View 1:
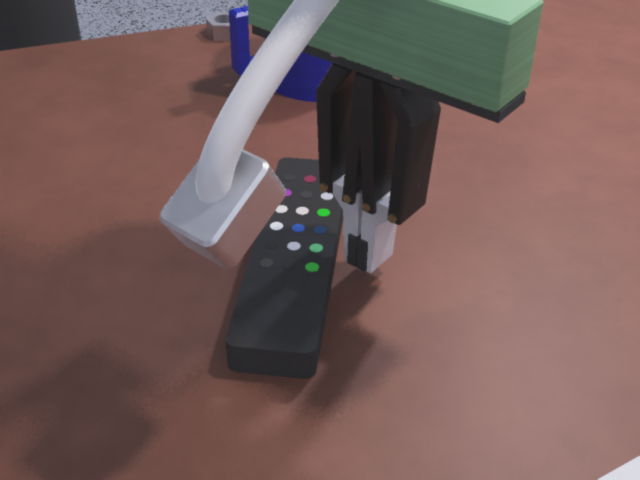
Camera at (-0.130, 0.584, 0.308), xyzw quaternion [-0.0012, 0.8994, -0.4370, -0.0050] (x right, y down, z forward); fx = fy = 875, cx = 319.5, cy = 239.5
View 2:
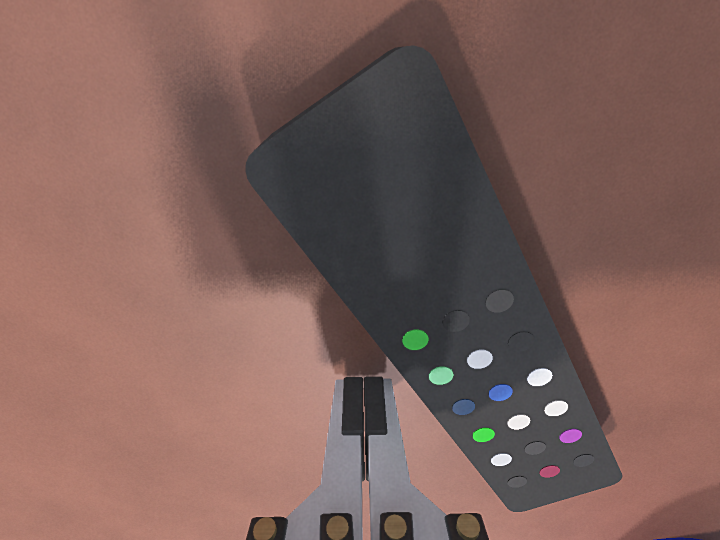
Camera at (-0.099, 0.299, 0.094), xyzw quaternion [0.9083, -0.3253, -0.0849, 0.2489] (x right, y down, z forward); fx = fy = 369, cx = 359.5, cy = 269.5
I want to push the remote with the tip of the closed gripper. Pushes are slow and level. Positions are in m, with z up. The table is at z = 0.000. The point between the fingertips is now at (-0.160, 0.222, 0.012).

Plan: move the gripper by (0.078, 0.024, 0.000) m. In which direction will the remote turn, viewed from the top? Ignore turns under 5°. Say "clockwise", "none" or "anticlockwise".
clockwise

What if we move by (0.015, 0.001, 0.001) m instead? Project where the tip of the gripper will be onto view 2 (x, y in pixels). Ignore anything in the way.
(399, 382)

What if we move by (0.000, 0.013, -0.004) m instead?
(338, 370)
